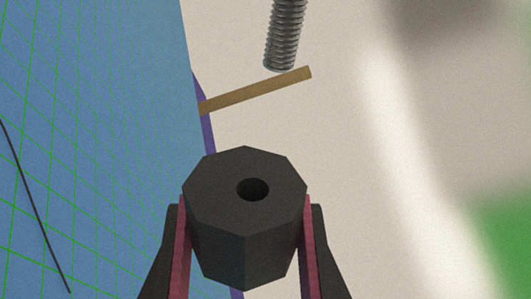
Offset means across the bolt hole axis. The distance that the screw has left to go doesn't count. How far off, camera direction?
20.6 mm too far from the camera.

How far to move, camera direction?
20.6 mm toward the camera.

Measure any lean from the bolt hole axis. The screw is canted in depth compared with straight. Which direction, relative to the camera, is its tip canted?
Toward the camera

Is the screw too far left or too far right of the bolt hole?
right

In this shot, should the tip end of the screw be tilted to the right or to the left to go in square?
It should be tilted to the right.

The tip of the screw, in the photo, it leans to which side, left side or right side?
left

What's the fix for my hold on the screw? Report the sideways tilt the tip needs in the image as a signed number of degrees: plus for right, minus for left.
7°
